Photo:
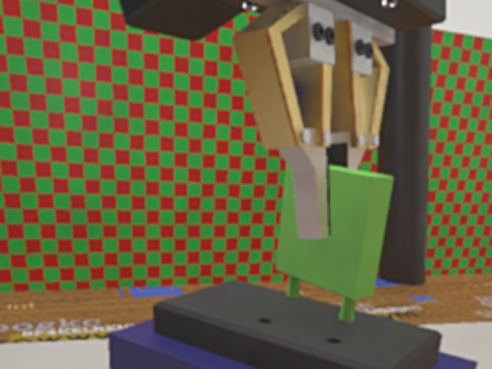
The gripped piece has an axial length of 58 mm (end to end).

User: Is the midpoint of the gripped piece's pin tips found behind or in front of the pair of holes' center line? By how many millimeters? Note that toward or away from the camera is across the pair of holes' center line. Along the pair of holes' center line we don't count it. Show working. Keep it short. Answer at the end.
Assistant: Tip at (318, 308), pair of holes at (298, 330)
Gap along the axis ≈ 4.8 mm
Pushed straight in, it lands at (317, 318)
Its miss has a component of 13.0 px away from the viewer
Scale that way ≈ 0.79 px/mm
Offset = 13.0 / 0.79 = 16.5 mm
Answer: behind, 16.5 mm
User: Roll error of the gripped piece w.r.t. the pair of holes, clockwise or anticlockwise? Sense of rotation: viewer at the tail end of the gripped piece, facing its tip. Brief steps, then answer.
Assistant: Across its tip, its midline runs from (288, 295) to (351, 322)
Matched to the pair of holes, that would run from (281, 297) to (358, 320)
So it's rolled about 16° clockwise
Answer: clockwise
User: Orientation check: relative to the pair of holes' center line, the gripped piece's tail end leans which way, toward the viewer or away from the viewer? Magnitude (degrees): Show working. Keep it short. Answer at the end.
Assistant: If it were straight, the gripped piece would be seen about 72° from end-on
It's seen about 72° from end-on
Its tail end leans 72 - 72 = 0°
Answer: 0°
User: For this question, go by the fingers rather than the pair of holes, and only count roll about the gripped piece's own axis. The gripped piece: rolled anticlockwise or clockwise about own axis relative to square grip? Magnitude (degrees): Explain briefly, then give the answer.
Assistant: Across its tip, its midline runs from (288, 295) to (351, 322)
Square in the fingers, that would run from (281, 297) to (358, 320)
So it's rolled about 16° clockwise
Answer: clockwise, 16°
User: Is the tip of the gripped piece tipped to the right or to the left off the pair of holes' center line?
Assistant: left
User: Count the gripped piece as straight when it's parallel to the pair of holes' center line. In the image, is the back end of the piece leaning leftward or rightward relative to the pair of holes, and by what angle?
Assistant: Rightward, 2°
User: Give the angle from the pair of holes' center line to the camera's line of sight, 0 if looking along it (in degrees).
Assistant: 70°
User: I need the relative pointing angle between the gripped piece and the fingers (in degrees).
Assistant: 11°
